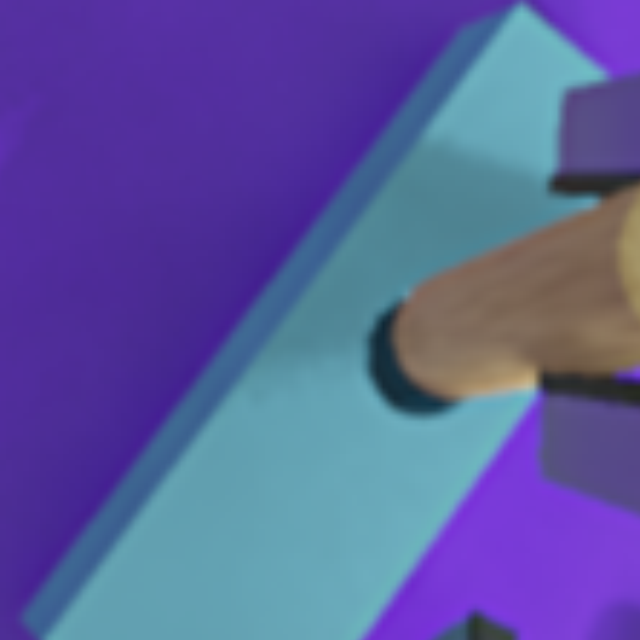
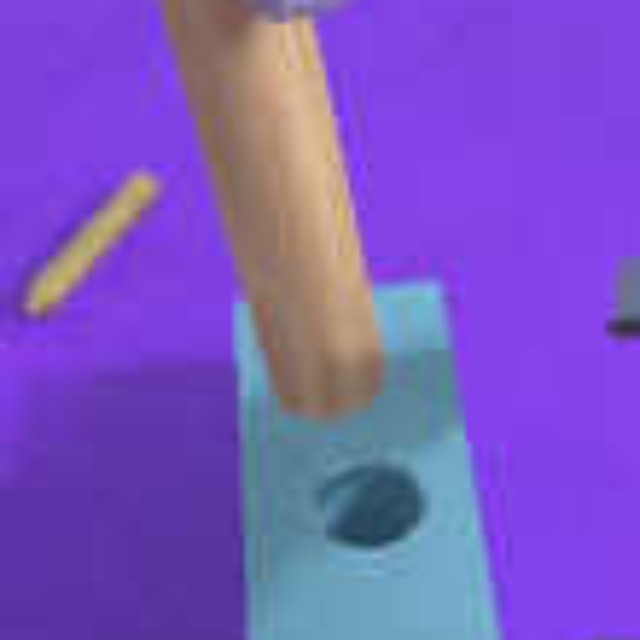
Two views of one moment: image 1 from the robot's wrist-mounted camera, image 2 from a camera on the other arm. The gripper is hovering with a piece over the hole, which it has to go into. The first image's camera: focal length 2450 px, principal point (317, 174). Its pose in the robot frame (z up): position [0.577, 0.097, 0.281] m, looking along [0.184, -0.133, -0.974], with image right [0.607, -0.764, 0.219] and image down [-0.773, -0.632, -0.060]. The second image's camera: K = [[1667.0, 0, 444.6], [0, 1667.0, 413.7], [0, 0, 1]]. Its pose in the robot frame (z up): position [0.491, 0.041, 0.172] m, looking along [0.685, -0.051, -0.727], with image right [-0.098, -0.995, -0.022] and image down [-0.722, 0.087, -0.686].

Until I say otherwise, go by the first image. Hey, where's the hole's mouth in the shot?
(423, 355)

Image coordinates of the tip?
(457, 334)

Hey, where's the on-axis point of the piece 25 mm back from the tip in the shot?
(512, 318)

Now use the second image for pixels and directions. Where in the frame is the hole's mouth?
(367, 502)

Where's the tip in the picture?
(328, 376)

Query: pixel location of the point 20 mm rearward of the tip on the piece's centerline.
(293, 237)

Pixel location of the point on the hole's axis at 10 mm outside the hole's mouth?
(362, 445)

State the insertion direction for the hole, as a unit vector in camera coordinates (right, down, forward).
[0.02, 0.69, 0.73]

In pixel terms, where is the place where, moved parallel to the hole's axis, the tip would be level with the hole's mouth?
(341, 501)

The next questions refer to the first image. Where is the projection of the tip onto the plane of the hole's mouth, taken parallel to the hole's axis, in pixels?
(404, 334)

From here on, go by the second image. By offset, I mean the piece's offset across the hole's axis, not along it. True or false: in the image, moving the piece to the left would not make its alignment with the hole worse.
False

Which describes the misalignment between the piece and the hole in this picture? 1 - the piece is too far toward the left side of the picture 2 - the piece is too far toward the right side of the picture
1

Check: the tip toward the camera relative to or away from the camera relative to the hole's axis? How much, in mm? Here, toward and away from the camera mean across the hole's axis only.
0.6 mm away

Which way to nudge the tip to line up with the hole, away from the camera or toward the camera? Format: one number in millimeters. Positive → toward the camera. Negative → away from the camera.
0.6

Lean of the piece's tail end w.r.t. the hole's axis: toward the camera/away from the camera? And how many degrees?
0°

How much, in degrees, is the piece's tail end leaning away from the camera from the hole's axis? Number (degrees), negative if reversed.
0

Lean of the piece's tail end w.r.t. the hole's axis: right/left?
left

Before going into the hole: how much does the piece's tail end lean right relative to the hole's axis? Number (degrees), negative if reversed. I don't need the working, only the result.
-6
